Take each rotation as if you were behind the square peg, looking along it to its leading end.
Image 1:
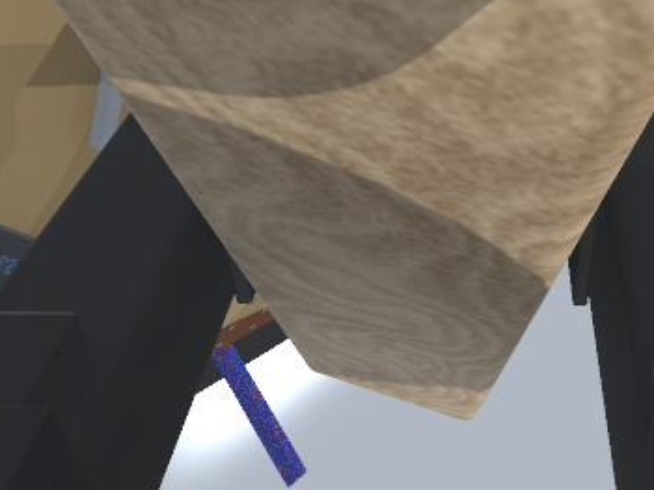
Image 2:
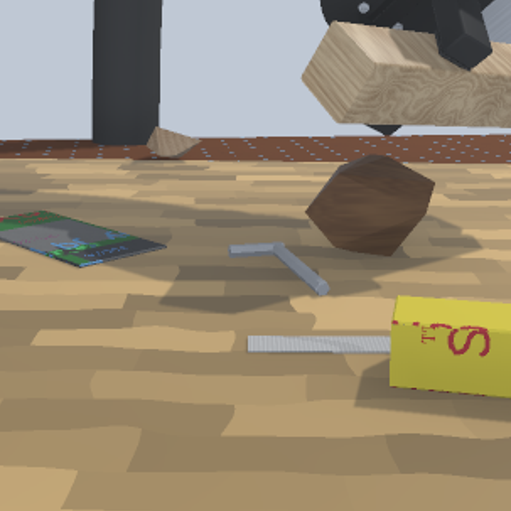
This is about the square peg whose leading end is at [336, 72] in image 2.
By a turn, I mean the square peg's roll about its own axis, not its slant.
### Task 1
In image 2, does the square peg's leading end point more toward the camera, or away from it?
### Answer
Toward

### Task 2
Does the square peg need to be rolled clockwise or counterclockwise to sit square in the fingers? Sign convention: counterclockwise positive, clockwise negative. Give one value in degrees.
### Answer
16
